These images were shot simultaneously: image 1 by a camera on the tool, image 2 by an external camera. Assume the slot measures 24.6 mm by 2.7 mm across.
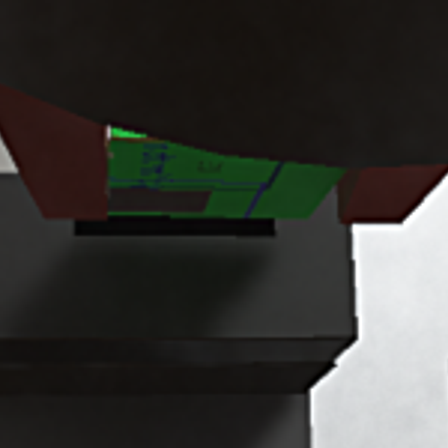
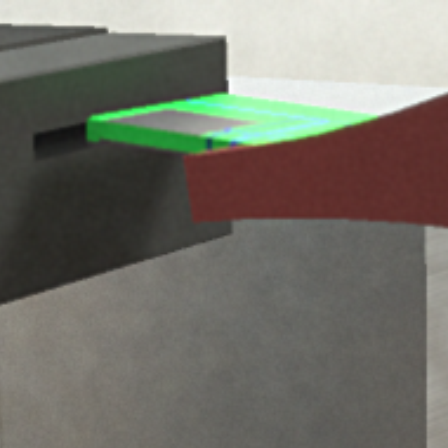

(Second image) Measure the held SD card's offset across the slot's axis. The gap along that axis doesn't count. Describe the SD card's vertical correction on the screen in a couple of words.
Move it down
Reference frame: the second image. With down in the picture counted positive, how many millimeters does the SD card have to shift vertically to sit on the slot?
1.7 mm
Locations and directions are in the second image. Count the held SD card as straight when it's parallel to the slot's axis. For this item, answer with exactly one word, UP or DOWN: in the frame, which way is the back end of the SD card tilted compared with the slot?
DOWN
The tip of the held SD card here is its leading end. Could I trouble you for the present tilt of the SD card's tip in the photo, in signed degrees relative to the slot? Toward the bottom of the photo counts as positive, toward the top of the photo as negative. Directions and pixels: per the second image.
-4°
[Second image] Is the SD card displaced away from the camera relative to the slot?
Yes
